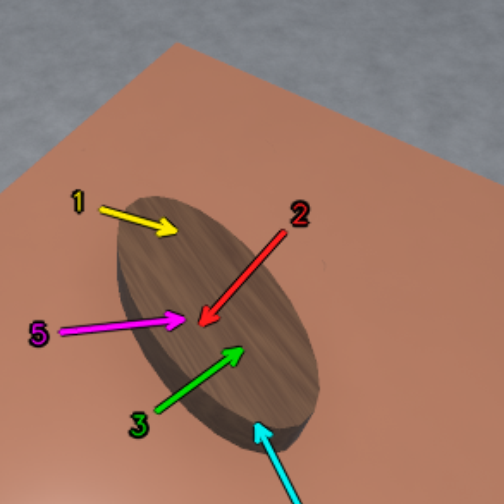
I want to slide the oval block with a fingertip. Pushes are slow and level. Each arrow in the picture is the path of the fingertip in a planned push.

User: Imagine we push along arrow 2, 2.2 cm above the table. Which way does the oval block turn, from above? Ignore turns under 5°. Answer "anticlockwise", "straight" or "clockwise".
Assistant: straight
